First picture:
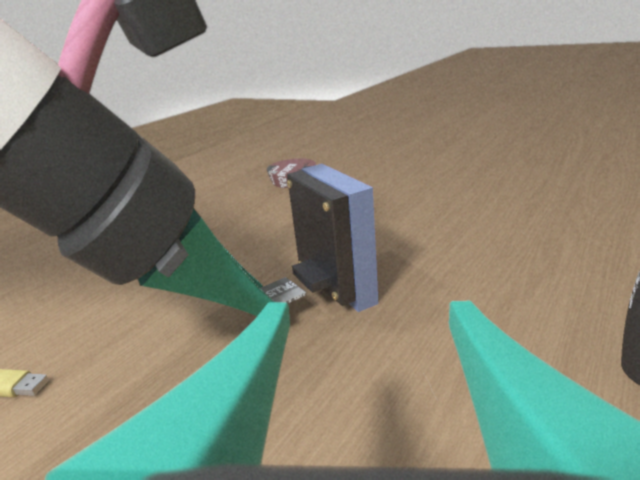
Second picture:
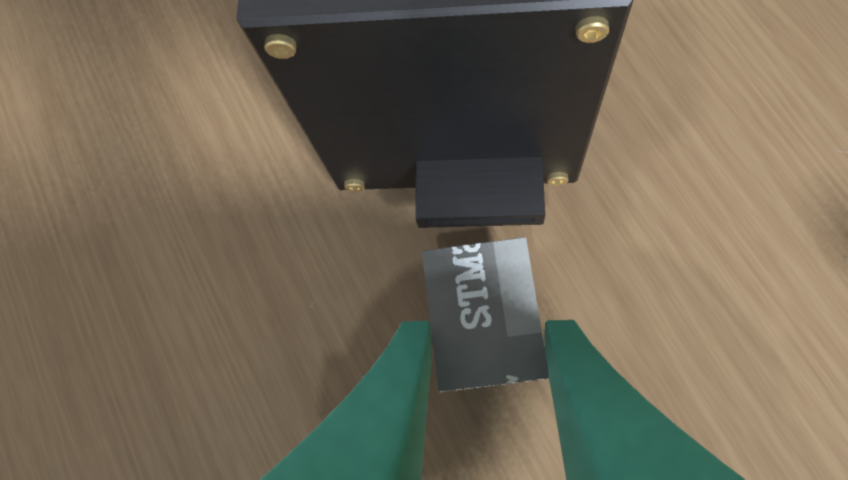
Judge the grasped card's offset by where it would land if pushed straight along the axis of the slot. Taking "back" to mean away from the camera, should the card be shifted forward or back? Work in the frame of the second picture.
forward
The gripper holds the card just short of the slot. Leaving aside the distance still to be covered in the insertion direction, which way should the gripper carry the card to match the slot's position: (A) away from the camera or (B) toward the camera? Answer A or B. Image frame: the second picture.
B
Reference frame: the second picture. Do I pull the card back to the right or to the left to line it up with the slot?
right
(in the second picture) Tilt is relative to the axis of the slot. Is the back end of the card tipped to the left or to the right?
right
